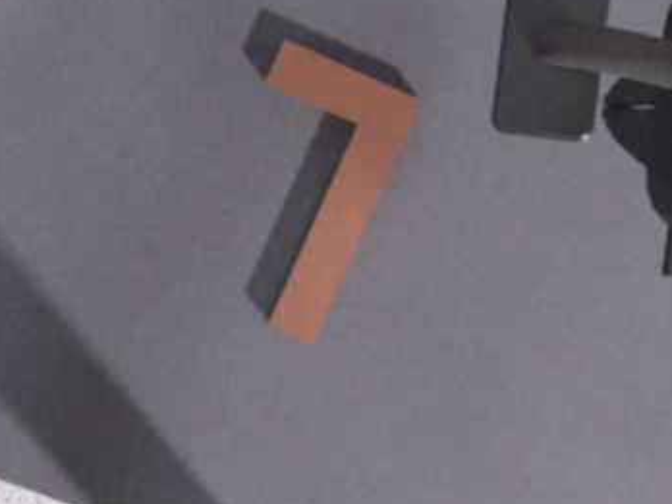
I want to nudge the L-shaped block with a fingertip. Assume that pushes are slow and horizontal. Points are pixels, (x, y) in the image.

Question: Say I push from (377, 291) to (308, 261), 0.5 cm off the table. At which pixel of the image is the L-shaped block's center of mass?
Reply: (338, 176)

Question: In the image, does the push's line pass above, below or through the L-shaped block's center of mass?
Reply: Below it

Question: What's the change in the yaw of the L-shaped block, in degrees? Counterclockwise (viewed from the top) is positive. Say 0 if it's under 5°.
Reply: -15
